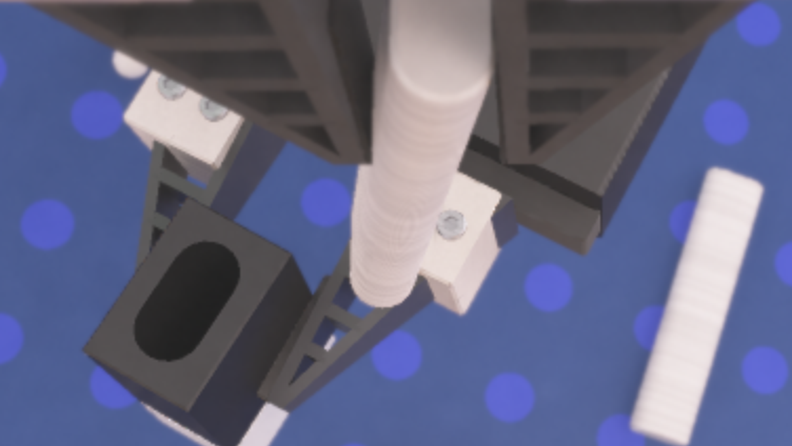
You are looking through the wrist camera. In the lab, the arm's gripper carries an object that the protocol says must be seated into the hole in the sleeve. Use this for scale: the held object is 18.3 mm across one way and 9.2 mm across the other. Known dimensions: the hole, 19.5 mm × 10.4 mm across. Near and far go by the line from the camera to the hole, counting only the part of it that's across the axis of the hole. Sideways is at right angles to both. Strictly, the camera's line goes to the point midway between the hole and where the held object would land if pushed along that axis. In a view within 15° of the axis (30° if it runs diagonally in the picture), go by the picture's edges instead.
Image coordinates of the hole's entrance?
[187, 300]
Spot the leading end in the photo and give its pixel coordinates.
[383, 246]
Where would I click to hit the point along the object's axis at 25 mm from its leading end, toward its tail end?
[395, 198]
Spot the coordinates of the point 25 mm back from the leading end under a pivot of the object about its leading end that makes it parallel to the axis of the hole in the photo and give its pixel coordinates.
[362, 180]
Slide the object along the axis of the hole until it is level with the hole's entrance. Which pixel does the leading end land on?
[385, 255]
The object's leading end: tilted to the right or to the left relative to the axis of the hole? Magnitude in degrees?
6° left
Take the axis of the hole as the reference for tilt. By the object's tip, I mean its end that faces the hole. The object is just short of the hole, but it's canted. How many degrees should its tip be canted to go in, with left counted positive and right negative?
-6°
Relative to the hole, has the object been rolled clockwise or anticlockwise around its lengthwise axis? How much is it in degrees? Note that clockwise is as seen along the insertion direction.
30° anticlockwise
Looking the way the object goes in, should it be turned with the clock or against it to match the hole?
With it
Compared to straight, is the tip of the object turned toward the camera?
No
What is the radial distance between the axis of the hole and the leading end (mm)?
29
